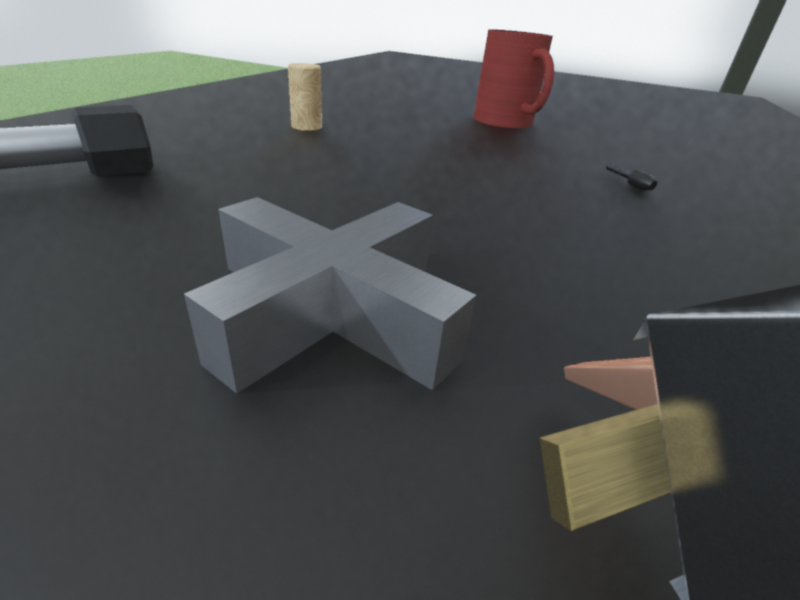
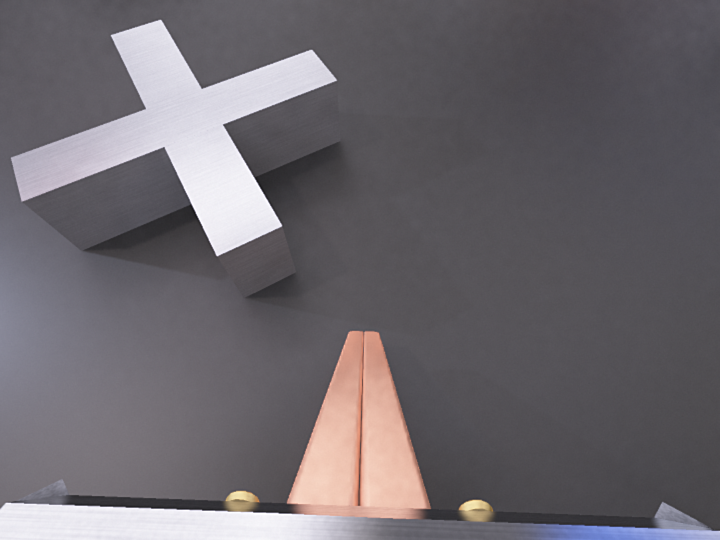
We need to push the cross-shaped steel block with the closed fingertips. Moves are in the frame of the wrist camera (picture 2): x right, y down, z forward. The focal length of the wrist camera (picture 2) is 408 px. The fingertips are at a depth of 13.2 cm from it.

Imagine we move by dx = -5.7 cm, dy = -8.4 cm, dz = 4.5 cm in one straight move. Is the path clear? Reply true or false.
false

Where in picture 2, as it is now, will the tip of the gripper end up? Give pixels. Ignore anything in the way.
[230, 124]
